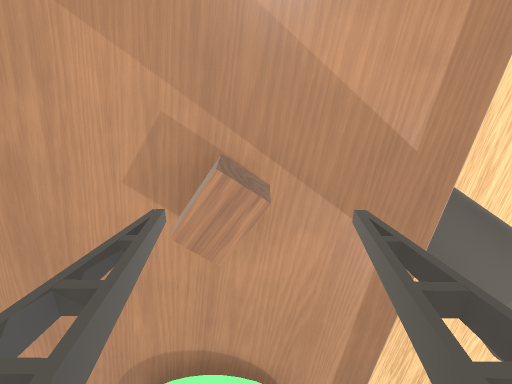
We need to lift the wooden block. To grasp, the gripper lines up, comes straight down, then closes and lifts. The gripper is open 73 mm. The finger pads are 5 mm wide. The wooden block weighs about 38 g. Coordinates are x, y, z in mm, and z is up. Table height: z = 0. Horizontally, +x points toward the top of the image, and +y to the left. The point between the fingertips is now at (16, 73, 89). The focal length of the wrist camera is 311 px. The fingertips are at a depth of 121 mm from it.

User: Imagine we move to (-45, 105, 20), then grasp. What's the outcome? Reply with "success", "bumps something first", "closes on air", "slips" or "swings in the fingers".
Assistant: slips

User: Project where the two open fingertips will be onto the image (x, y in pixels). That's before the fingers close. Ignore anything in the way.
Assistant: (158, 245) and (266, 246)

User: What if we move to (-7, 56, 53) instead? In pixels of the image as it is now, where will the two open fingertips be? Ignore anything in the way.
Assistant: (222, 221) and (362, 222)

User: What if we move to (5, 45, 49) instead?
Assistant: (242, 198) and (383, 199)

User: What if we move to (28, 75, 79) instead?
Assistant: (164, 177) and (346, 178)

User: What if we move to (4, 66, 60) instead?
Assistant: (199, 209) and (348, 210)

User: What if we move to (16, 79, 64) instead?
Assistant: (169, 189) and (326, 189)

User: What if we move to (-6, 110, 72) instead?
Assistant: (104, 240) and (259, 241)

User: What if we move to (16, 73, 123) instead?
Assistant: (133, 271) and (385, 272)

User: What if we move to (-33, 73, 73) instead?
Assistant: (185, 287) and (331, 288)
